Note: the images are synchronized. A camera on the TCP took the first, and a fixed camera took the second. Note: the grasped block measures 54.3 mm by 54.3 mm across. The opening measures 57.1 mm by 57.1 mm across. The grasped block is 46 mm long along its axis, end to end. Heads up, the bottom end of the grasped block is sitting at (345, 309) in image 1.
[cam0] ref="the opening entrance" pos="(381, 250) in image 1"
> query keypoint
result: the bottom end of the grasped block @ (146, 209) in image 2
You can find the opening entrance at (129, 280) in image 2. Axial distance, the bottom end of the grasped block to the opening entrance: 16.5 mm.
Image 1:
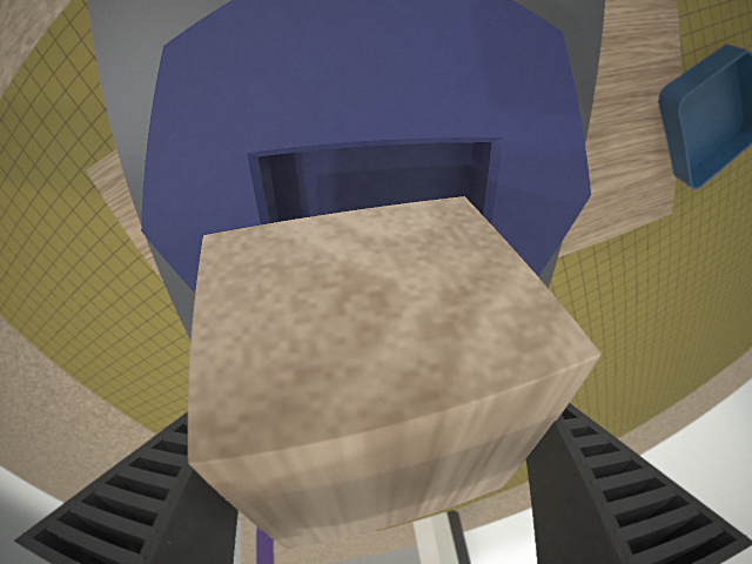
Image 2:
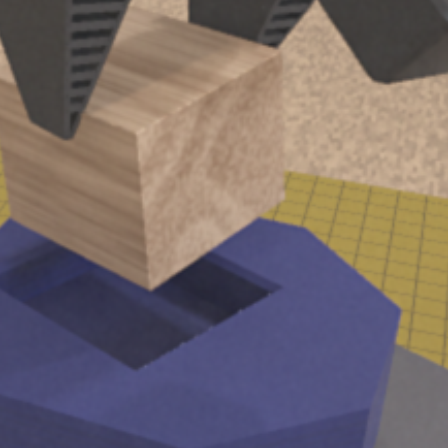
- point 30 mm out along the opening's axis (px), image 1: (400, 330)
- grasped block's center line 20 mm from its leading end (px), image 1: (367, 375)
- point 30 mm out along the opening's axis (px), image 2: (136, 184)
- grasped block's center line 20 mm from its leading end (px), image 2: (141, 148)
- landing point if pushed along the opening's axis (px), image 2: (142, 260)
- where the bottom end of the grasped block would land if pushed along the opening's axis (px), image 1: (342, 269)

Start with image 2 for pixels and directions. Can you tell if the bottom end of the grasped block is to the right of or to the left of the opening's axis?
right

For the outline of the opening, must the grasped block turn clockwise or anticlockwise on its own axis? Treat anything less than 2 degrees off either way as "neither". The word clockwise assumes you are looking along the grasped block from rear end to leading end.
neither

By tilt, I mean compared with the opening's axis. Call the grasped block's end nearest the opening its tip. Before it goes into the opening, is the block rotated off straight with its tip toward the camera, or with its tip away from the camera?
It's rotated with its tip away from the camera.

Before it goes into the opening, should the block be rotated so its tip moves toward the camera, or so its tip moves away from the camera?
It should be rotated so its tip moves toward the camera.

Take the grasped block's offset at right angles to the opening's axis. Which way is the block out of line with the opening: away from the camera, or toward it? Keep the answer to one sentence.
It is out of line away from the camera.

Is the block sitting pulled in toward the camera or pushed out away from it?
Pushed out away from the camera, 11.6 mm.

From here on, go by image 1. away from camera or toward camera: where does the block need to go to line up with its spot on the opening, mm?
toward camera, 4.3 mm

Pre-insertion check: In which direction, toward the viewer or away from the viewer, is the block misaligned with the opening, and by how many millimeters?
Away from the viewer, 4.3 mm

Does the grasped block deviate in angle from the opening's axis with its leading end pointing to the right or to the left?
left

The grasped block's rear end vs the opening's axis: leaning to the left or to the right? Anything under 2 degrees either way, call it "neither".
right
